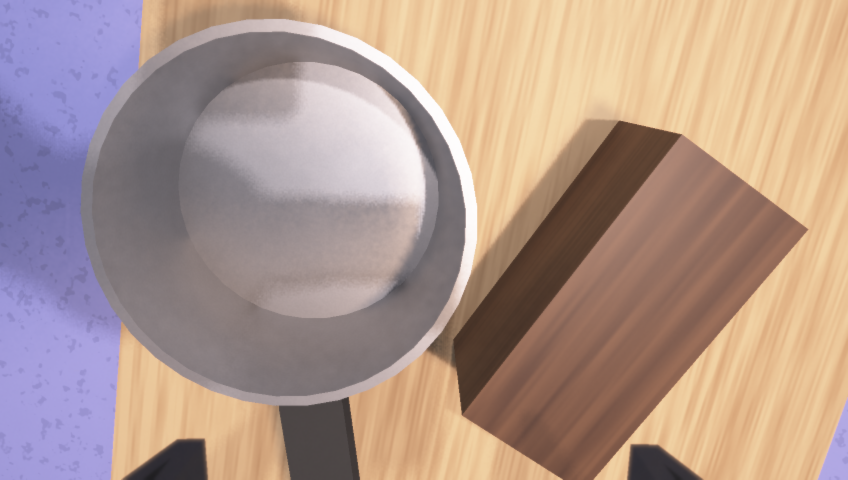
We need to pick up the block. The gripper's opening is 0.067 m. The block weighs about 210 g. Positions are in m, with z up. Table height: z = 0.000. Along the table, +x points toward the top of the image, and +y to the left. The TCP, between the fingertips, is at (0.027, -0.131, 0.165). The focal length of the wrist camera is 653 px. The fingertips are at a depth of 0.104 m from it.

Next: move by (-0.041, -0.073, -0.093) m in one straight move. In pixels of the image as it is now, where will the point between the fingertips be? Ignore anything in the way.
(653, 406)

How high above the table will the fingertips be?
0.072 m

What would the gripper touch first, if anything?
Nothing
